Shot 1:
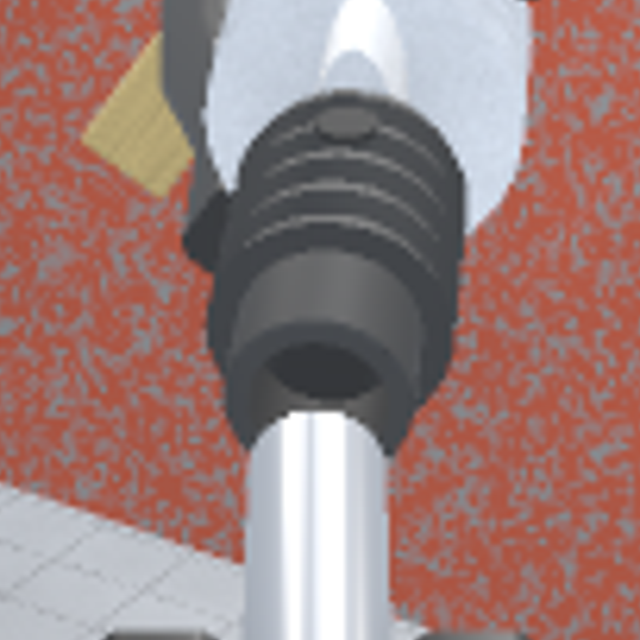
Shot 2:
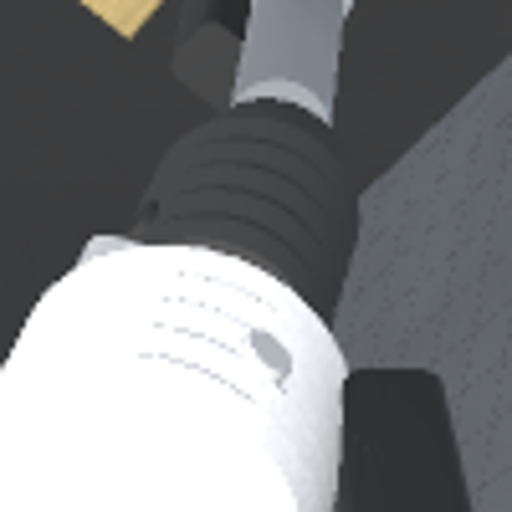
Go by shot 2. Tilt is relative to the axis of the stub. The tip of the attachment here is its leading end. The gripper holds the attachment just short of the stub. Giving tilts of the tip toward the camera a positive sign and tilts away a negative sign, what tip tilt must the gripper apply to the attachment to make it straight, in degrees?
-3°

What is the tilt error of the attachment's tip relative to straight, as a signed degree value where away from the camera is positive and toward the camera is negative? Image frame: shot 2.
-3°

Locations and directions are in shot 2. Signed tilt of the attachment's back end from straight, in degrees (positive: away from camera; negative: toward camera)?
+3°

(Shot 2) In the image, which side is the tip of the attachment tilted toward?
Right
